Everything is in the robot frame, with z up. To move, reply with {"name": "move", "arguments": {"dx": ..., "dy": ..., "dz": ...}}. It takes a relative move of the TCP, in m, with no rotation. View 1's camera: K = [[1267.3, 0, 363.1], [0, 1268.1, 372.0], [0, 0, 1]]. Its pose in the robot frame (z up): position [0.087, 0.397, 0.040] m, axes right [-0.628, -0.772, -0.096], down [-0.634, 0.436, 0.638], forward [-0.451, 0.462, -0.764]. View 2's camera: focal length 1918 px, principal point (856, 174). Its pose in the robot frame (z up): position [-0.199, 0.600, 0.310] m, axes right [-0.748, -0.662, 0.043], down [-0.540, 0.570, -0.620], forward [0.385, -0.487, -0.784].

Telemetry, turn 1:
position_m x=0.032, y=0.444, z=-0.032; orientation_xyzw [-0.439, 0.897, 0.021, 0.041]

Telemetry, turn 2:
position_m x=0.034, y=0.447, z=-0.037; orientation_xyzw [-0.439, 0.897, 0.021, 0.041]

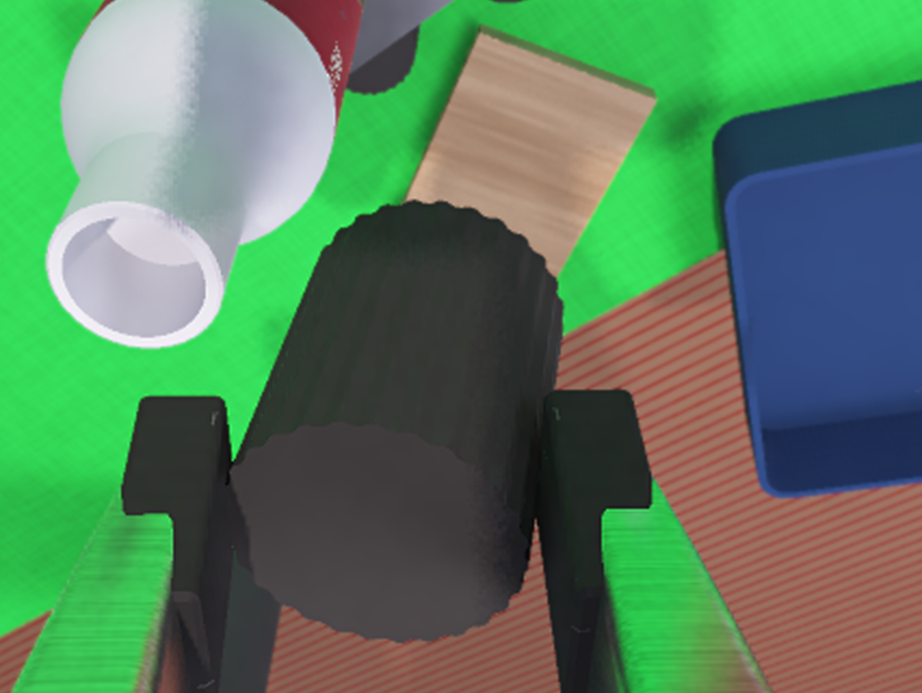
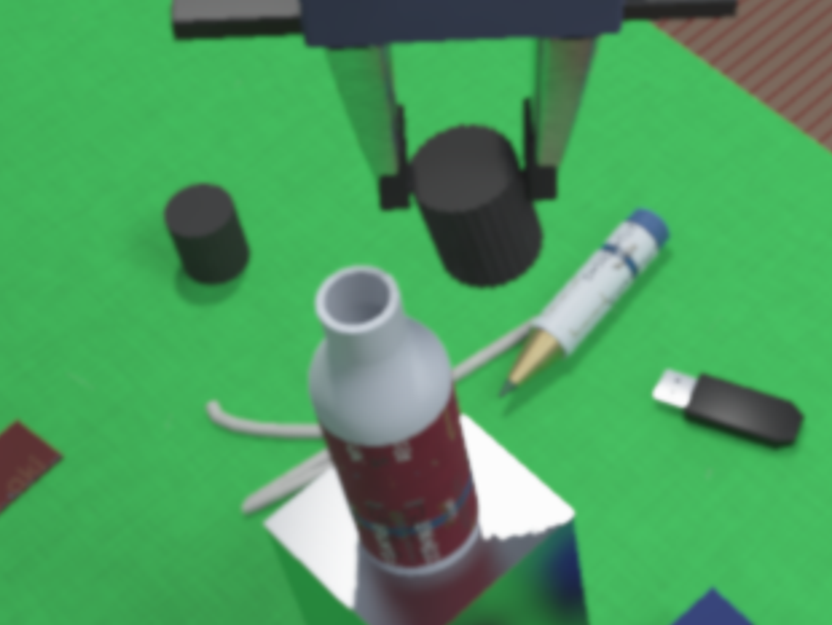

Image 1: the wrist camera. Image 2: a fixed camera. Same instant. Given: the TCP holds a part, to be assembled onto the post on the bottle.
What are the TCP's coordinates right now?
x=0.034, y=0.447, z=-0.037
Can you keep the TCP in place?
{"name": "move", "arguments": {"dx": 0.000, "dy": 0.000, "dz": 0.000}}
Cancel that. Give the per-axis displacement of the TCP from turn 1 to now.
x=0.002, y=0.003, z=-0.005
